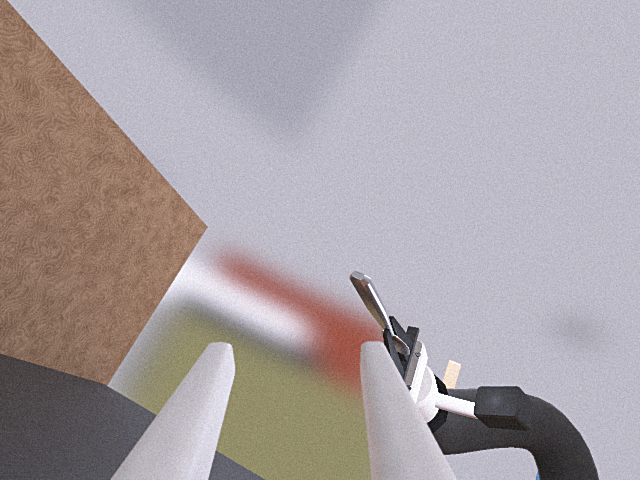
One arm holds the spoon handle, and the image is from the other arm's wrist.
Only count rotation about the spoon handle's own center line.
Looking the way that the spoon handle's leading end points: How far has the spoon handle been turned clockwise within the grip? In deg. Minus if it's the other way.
-16
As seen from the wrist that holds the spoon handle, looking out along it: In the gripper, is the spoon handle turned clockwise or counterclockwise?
counterclockwise
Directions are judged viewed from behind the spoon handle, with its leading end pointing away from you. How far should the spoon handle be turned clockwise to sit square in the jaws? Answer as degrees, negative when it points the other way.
16
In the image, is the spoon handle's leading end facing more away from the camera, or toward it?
toward
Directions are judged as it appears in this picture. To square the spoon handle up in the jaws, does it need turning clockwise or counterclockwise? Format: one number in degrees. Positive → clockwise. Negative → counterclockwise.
-16
